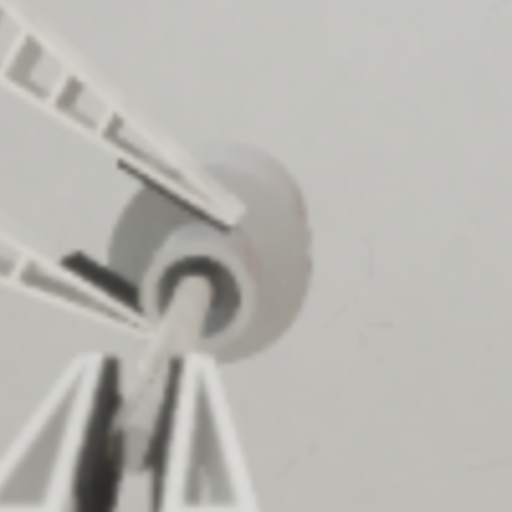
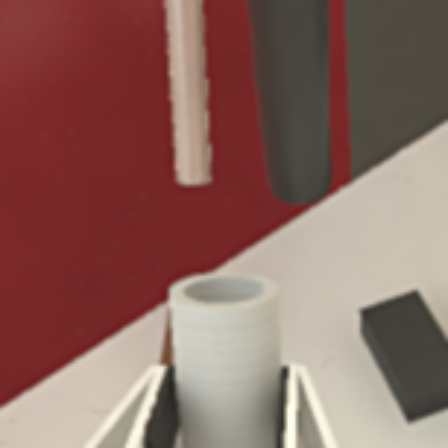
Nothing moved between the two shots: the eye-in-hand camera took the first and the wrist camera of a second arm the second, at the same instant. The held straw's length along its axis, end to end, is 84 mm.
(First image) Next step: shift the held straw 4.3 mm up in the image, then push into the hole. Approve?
Not yet. That move goes the wrong way. Move the held straw 4.3 mm down in the image. Then guide it straight in.
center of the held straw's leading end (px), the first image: [194, 292]
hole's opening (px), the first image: [197, 297]
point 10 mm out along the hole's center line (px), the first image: [193, 307]
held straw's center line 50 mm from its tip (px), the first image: [164, 367]
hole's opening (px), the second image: [224, 289]
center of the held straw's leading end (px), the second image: [193, 180]
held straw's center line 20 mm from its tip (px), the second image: [186, 53]
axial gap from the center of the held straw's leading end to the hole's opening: 19.8 mm
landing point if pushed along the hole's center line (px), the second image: [200, 292]
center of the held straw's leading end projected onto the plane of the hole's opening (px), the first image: [202, 272]
